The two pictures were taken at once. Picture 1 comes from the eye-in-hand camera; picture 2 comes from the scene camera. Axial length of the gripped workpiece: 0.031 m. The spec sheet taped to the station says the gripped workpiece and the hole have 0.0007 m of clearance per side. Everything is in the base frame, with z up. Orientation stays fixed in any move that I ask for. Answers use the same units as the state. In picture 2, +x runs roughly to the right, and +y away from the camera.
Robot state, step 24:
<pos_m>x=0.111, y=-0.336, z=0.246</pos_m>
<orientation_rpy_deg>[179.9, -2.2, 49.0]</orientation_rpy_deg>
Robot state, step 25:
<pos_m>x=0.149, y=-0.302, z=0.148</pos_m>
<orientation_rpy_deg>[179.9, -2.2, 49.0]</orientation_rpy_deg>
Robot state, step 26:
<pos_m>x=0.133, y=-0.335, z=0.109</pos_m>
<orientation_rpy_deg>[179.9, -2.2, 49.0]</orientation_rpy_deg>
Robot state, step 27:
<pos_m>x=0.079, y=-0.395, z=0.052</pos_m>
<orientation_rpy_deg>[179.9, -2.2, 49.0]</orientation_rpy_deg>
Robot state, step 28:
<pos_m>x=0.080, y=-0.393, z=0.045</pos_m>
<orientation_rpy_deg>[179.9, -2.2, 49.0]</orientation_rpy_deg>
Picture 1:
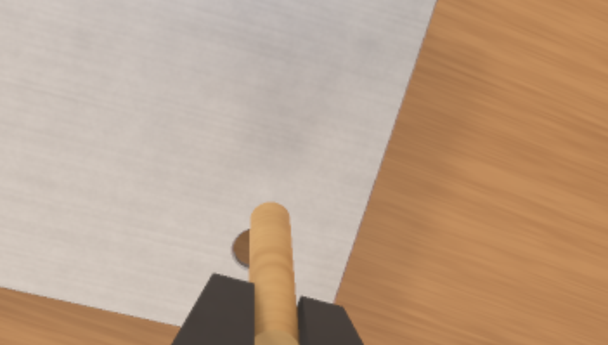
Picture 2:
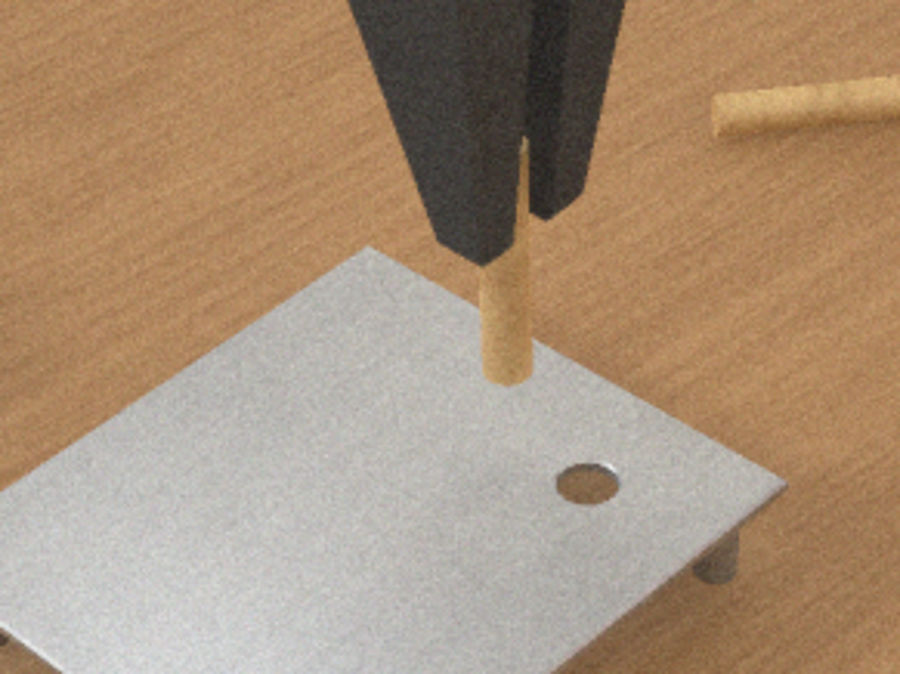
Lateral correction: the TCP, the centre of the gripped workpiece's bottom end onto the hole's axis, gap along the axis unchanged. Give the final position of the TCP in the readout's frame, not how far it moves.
x=0.089, y=-0.399, z=0.045

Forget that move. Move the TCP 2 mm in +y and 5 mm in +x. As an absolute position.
x=0.085, y=-0.391, z=0.045
